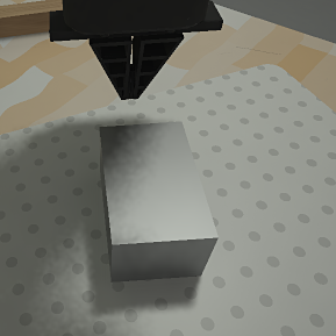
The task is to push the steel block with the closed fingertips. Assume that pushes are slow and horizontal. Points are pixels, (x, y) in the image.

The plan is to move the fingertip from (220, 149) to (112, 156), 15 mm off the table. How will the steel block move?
It slides, and turns counterclockwise by about 50° (seen from above).
